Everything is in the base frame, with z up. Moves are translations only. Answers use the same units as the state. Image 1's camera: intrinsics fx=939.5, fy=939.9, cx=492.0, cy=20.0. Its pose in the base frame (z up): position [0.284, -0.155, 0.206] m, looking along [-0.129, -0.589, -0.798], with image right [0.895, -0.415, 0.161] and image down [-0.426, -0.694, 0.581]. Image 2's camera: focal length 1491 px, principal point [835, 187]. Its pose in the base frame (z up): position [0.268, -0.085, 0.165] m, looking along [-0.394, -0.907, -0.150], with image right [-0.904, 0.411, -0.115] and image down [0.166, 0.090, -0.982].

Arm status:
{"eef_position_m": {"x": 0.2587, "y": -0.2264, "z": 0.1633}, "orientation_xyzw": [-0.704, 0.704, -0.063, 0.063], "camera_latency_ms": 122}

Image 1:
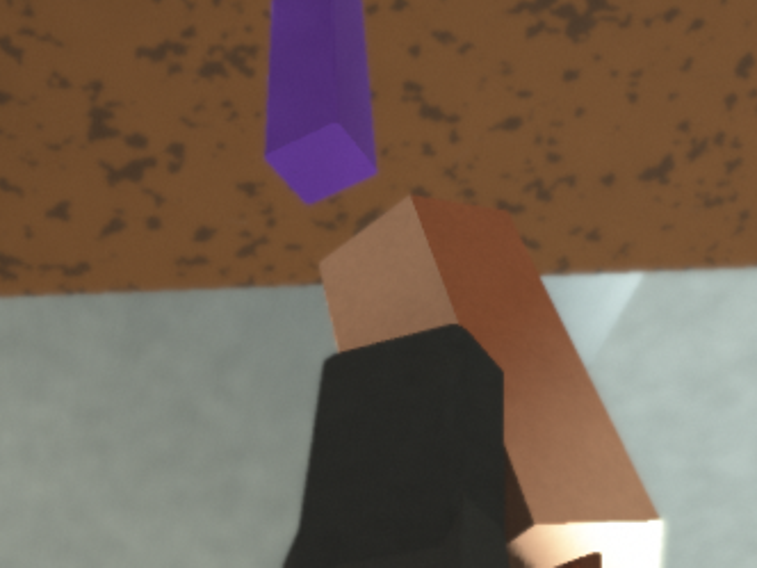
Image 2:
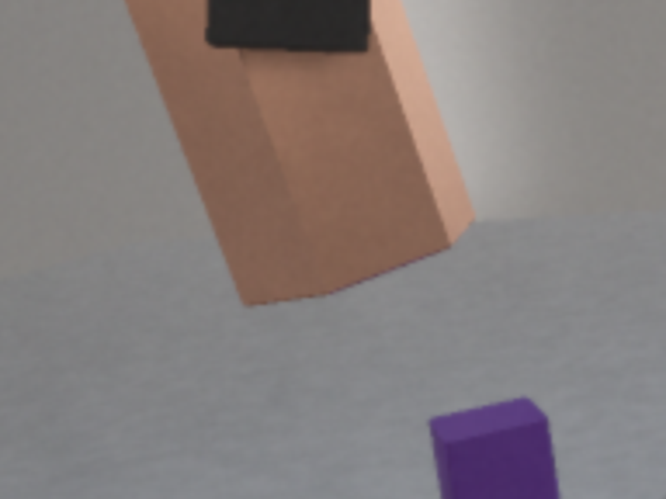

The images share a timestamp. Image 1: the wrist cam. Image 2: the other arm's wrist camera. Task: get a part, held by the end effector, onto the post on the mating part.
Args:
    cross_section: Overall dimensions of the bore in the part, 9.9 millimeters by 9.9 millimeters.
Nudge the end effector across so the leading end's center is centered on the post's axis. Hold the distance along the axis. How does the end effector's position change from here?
{"x": -0.0079, "y": 0.0055, "z": 0.0000}
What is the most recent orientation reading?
[-0.704, 0.704, -0.063, 0.063]
